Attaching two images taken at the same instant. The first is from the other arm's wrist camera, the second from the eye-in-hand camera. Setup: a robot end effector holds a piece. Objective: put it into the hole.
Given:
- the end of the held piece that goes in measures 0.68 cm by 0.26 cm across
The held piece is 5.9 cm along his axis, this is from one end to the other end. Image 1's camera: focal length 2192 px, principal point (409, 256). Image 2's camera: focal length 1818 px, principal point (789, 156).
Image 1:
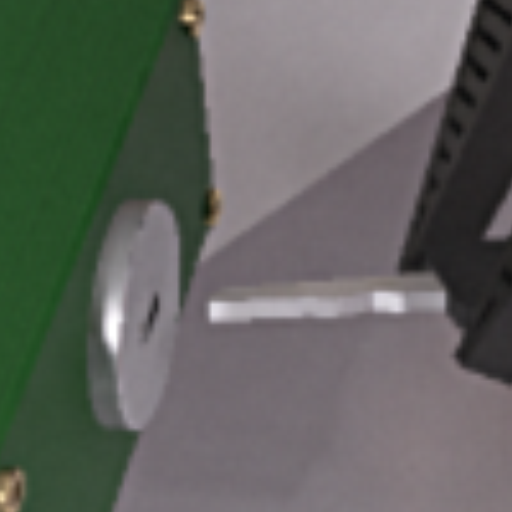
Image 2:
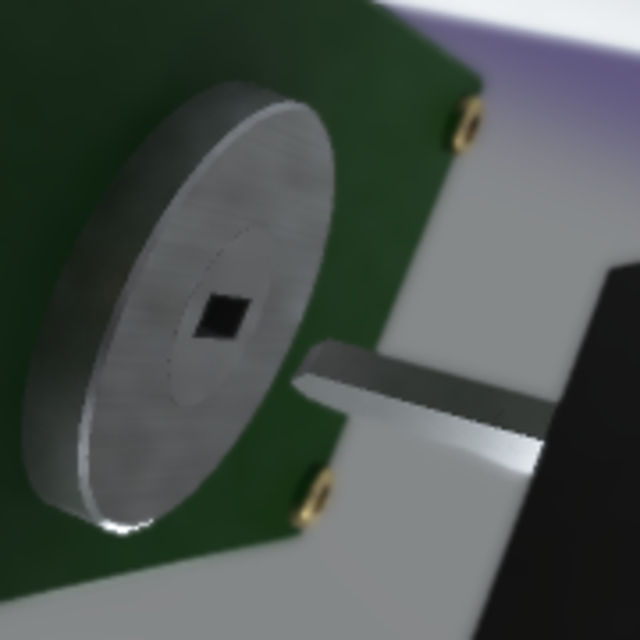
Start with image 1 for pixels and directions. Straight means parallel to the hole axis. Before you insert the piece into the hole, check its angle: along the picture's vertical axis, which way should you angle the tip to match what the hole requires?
Up
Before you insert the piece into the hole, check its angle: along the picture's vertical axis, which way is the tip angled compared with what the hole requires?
Down
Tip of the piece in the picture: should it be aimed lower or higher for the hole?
higher
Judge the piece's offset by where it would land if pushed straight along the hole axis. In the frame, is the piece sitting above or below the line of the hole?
Above
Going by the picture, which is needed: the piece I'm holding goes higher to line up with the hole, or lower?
lower
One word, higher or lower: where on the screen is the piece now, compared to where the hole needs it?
higher
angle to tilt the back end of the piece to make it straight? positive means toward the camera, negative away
+21°
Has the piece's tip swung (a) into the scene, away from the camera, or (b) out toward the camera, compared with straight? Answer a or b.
b
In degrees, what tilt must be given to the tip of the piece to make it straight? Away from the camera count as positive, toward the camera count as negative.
+21°
